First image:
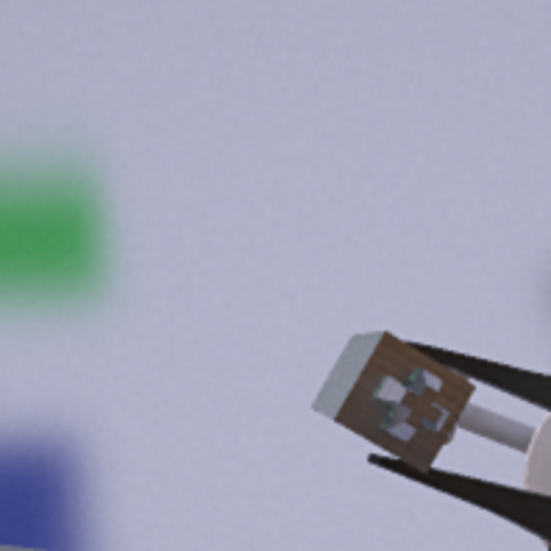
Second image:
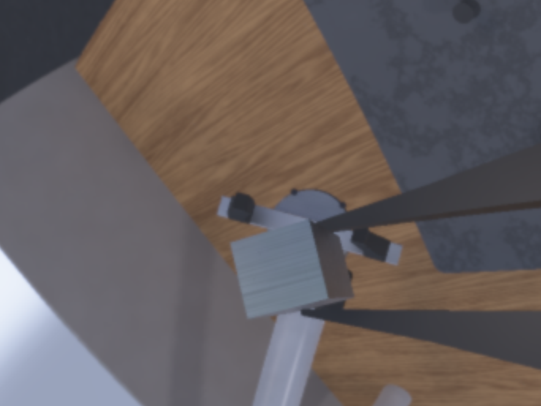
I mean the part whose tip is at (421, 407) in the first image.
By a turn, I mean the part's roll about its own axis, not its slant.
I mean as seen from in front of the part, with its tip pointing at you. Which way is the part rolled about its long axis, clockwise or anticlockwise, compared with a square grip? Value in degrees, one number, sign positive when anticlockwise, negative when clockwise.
-14
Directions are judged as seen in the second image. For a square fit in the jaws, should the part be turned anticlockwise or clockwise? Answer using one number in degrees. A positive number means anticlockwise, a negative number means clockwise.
-14
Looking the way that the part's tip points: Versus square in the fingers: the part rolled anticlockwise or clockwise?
Anticlockwise
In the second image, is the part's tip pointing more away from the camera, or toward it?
Away
